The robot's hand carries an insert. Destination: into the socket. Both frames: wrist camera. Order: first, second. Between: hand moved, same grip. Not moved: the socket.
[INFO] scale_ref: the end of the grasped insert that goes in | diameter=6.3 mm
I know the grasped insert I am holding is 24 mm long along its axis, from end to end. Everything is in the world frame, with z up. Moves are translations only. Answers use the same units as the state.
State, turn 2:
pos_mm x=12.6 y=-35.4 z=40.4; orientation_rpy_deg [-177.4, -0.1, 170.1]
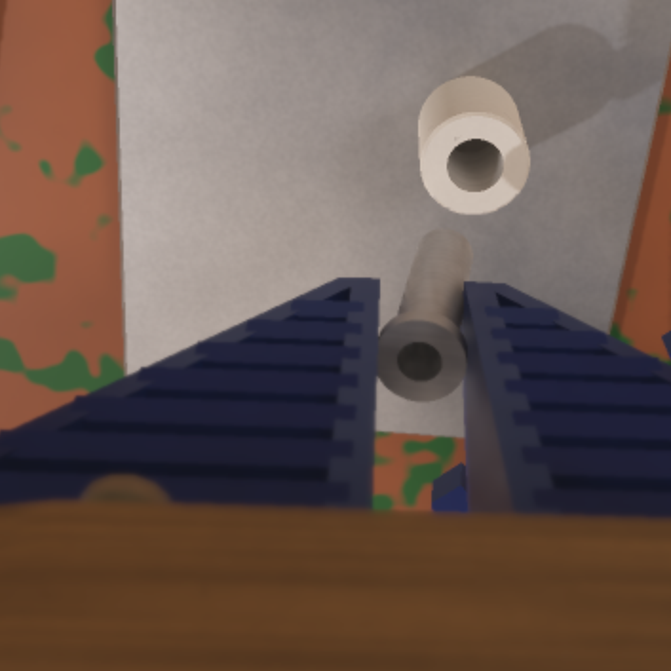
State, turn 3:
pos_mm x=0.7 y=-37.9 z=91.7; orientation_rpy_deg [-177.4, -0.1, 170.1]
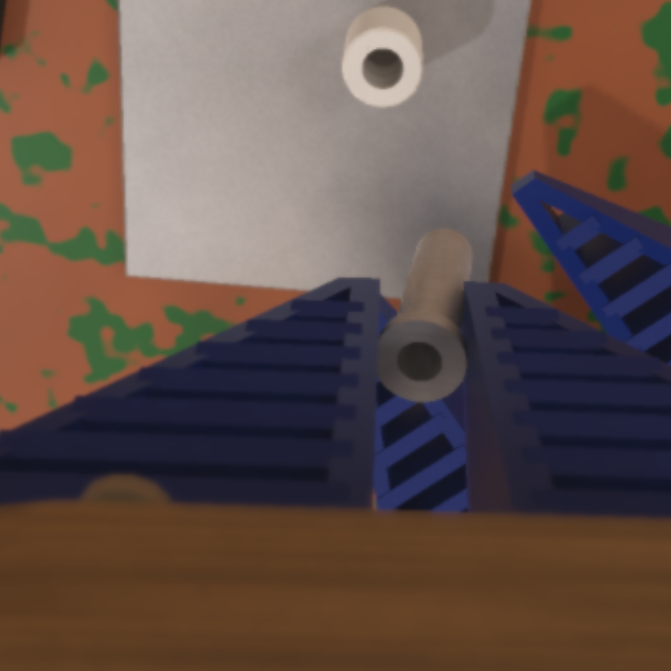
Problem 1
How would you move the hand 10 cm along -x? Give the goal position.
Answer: x=-99.3 y=-37.9 z=91.7
